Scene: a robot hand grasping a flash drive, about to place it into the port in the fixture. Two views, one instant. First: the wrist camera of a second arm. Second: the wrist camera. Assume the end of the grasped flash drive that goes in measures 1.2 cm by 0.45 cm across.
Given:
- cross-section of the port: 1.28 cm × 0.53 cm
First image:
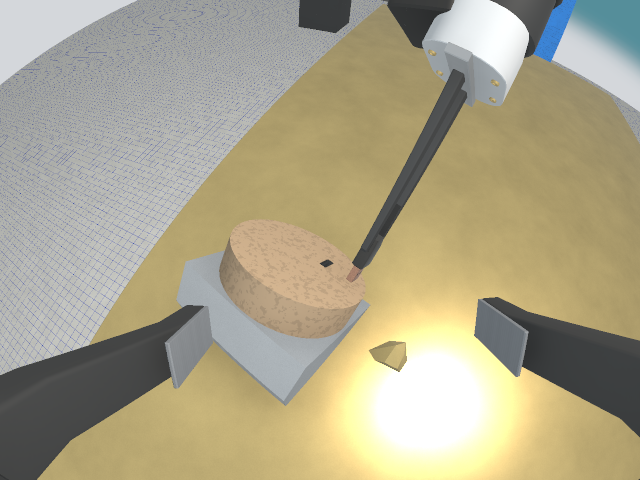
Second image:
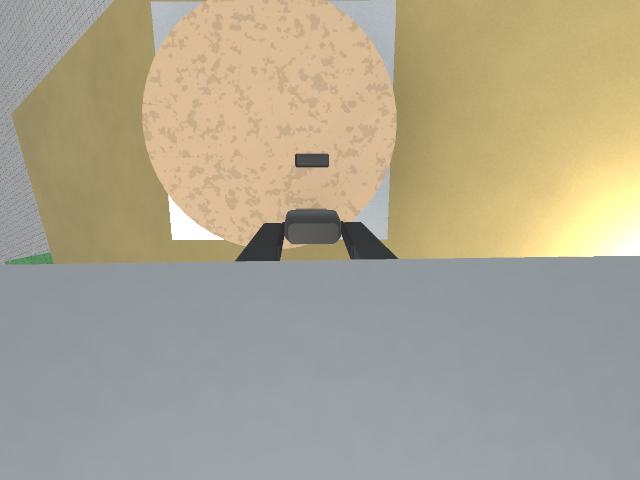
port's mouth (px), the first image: [326, 263]
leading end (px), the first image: [351, 278]
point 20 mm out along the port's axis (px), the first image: [339, 238]
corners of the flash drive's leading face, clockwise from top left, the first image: [345, 278], [352, 274], [357, 278], [351, 282]
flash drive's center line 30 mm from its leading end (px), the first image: [374, 240]
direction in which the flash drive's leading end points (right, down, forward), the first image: [-0.44, 0.83, 0.35]
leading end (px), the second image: [311, 214]
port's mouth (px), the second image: [312, 160]
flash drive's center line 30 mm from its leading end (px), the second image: [313, 231]
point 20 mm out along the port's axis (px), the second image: [310, 164]
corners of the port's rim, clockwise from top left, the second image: [295, 153], [328, 153], [328, 167], [295, 167]
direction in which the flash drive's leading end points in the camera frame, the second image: [-0.04, -0.24, 0.97]
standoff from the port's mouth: 1.7 mm
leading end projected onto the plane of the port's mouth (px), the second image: [311, 213]
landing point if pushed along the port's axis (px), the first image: [350, 280]
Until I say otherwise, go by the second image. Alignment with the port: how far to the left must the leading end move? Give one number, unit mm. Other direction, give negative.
-0.3
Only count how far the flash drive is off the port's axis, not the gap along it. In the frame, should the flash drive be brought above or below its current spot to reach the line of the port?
Above
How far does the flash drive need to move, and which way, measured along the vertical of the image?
20.3 mm toward the top
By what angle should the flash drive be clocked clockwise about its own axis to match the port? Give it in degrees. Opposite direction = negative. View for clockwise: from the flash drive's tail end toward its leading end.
0
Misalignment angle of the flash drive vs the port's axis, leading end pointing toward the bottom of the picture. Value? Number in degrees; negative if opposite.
0
